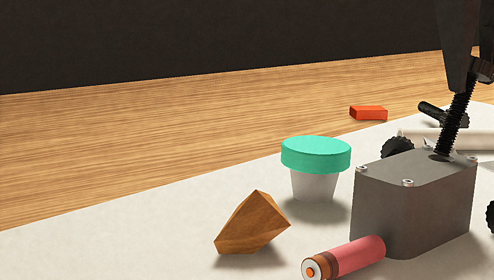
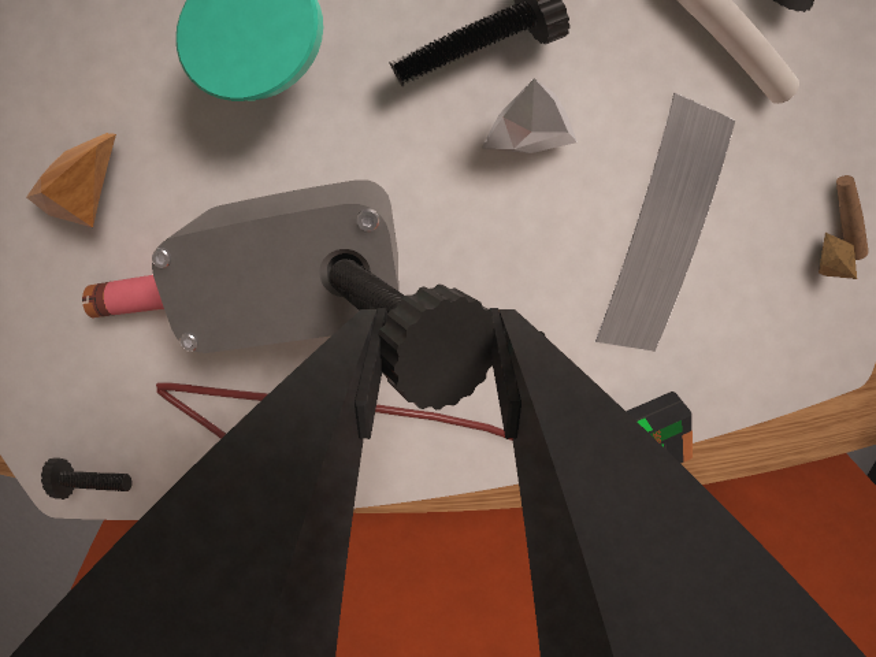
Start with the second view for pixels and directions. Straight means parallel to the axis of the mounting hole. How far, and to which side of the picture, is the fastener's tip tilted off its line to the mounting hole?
24° to the left
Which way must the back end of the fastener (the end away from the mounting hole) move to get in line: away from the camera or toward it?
Away from the camera
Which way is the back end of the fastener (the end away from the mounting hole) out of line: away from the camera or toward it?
Toward it
